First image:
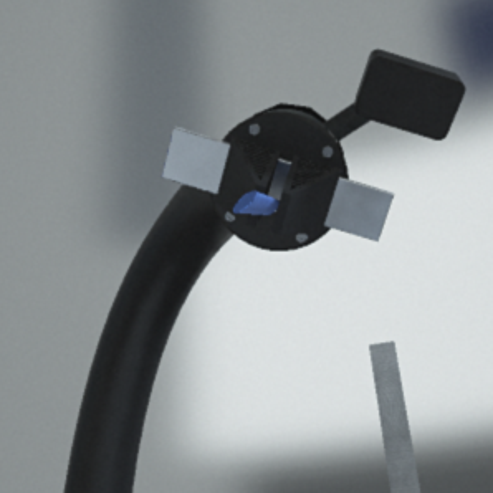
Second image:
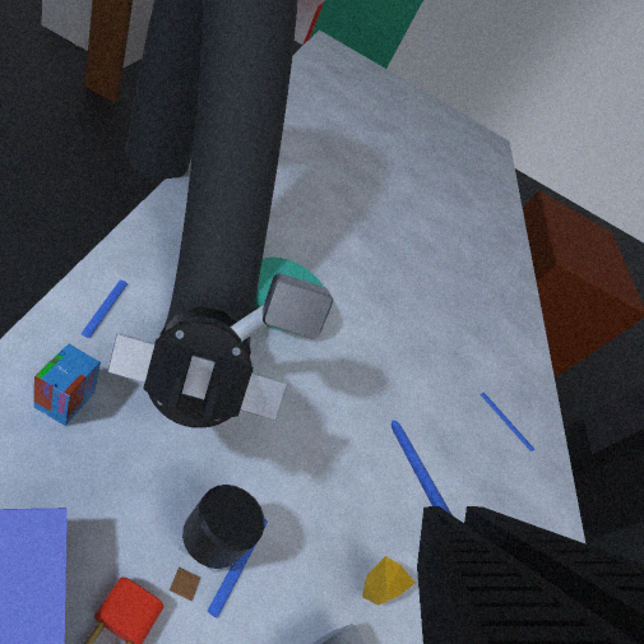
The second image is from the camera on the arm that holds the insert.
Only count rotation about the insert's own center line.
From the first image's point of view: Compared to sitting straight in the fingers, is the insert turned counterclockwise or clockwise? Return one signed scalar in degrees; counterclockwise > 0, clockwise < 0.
-32.0
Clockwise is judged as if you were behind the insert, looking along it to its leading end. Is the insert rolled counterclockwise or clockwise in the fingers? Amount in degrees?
32.0 degrees counterclockwise
